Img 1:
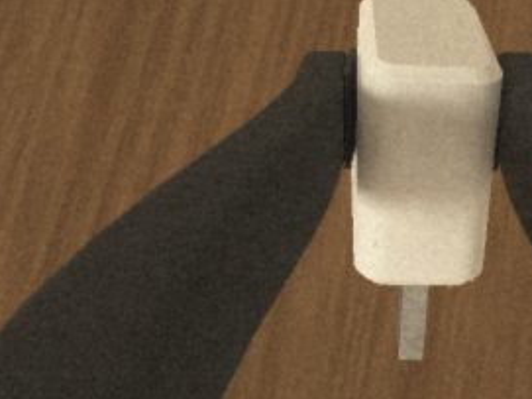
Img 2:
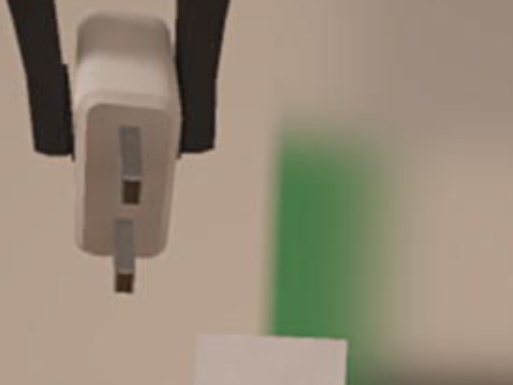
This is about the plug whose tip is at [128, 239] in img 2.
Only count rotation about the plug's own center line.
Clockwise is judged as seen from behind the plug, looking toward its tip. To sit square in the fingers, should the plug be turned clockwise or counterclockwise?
clockwise
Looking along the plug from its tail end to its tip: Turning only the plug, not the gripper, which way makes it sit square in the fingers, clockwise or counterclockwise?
clockwise
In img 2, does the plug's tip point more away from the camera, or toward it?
toward
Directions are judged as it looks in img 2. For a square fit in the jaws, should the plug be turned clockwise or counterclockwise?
counterclockwise
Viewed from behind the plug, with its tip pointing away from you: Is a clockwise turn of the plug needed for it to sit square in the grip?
yes
